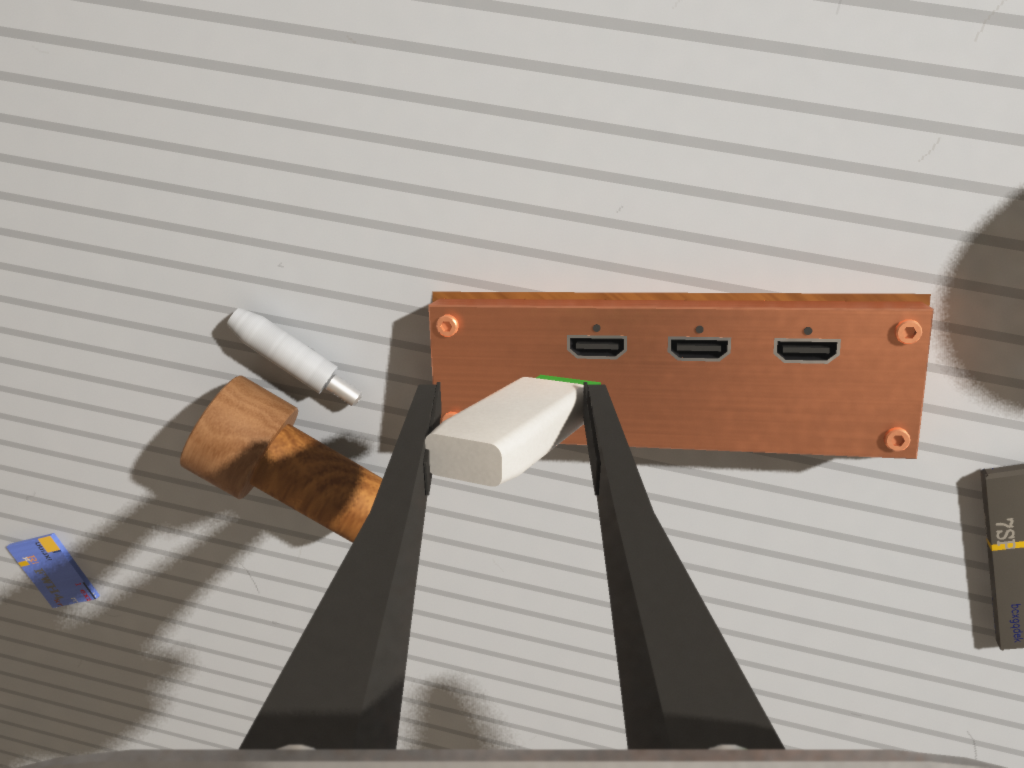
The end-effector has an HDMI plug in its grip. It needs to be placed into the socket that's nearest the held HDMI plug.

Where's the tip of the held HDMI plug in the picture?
[570, 388]

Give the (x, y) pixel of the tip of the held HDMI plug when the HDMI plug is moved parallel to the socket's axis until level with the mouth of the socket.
[591, 345]

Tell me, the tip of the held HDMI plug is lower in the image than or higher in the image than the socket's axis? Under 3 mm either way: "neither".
neither

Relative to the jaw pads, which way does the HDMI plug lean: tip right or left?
Right

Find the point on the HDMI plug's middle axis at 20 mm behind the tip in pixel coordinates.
[530, 414]

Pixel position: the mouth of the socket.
[596, 347]

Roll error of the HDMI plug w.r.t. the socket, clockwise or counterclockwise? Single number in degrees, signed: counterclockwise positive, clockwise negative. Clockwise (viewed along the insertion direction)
-1.5

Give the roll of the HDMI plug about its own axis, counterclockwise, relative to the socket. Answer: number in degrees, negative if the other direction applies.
-1.5

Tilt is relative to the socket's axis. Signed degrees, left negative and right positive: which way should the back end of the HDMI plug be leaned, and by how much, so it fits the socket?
+15.4°

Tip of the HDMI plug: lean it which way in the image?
Left

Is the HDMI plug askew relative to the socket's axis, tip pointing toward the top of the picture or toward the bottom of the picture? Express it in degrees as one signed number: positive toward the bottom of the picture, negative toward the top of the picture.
-0.9

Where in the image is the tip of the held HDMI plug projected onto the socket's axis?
[577, 390]

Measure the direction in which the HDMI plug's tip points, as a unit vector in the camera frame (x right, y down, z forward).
[0.45, -0.25, 0.85]

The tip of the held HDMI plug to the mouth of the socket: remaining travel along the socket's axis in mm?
Can't tell exactly when looking along the axis: probably 23 to 45 mm. A look from the side would settle it.

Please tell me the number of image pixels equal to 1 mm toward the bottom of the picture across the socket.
3.7

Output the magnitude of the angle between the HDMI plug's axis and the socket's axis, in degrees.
15.4
